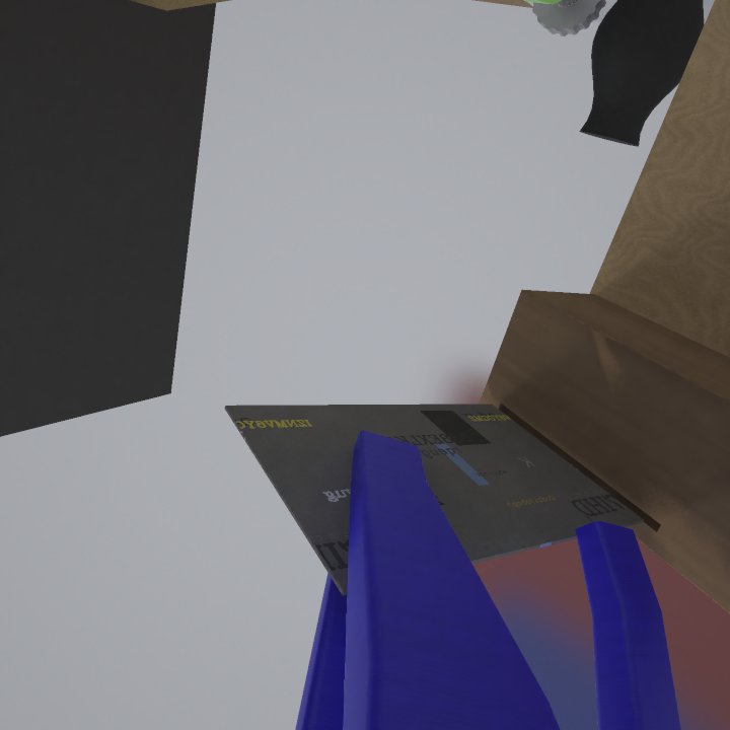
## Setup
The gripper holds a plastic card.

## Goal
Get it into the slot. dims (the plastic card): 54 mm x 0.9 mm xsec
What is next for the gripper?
Swing the plastic card's back end 3° down in the image and 3° away from the camera, pivoting on its tip. Shift the plastic card 1.5 mm down in the image and 2.1 mm toward the camera. Then slide it straight in.

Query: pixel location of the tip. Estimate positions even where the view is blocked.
x=557, y=455

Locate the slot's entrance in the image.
x=568, y=459

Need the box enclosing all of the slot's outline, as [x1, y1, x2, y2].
[498, 403, 660, 531]

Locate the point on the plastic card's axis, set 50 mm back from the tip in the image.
x=419, y=468

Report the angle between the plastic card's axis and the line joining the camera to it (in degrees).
36°

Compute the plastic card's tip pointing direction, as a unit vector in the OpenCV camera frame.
[0.81, 0.04, 0.59]

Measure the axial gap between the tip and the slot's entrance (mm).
1.5 mm

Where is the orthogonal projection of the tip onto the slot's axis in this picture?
x=565, y=460

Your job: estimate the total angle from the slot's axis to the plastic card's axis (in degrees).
4°
